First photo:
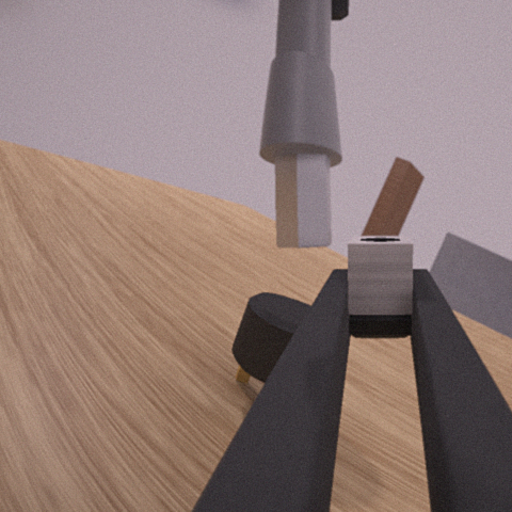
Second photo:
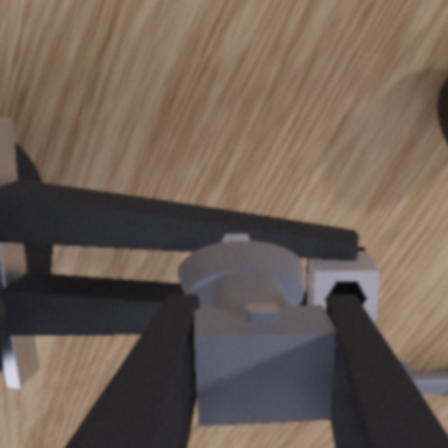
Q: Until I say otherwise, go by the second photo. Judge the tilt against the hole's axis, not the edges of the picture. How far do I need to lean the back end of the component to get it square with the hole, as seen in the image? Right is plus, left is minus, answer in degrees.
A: -4°
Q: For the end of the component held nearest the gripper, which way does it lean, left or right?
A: right
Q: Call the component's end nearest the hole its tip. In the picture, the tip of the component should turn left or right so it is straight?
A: right
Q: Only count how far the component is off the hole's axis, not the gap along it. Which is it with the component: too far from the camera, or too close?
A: Too close to the camera, 19.9 mm.
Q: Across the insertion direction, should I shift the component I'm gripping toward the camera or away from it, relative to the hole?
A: I should shift it away from the camera.
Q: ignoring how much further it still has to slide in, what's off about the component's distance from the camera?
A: it's too close
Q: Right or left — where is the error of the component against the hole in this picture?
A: Left
